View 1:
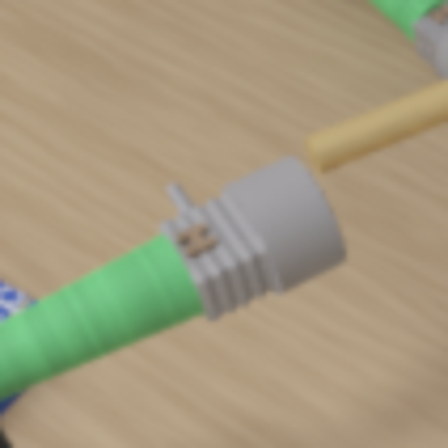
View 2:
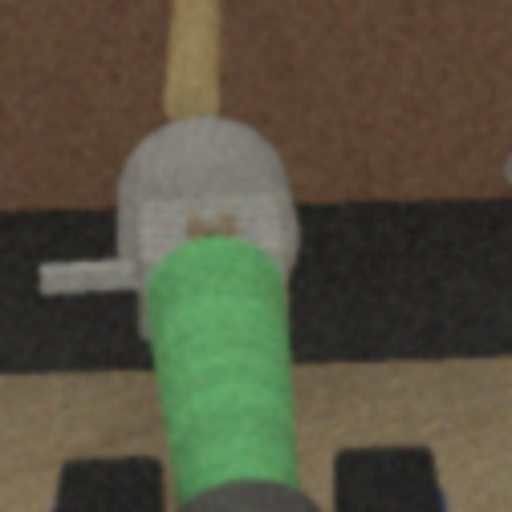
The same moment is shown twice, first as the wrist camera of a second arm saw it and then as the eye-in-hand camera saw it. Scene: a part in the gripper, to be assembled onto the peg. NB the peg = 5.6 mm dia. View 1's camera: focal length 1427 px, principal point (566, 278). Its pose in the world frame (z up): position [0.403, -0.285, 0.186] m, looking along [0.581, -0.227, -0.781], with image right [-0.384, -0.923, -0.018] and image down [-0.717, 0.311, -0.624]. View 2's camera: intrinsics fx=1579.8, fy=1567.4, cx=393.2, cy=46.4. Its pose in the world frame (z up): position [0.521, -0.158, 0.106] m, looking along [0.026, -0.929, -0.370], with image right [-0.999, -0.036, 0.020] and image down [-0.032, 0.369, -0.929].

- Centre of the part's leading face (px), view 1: (317, 209)
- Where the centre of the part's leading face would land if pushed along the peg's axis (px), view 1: (325, 205)
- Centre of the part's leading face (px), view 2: (203, 193)
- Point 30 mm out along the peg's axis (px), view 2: (183, 247)
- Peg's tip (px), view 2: (191, 102)
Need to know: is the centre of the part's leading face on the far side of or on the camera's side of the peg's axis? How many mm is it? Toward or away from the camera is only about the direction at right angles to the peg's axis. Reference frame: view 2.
9.5 mm to the far side
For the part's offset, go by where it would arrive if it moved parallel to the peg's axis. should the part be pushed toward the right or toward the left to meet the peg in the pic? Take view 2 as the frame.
toward the left
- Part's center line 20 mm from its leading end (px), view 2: (214, 291)
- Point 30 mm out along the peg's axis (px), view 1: (106, 240)
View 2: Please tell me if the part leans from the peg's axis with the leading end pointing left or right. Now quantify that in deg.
4° left
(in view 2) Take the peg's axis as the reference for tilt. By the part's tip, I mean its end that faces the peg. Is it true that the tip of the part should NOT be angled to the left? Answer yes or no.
yes
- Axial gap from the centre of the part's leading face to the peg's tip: 1.3 mm
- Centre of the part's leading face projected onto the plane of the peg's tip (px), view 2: (203, 187)
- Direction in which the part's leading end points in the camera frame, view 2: [-0.16, -0.37, 0.92]
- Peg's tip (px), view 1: (312, 156)
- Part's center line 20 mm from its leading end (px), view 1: (190, 270)
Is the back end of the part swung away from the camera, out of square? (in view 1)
No
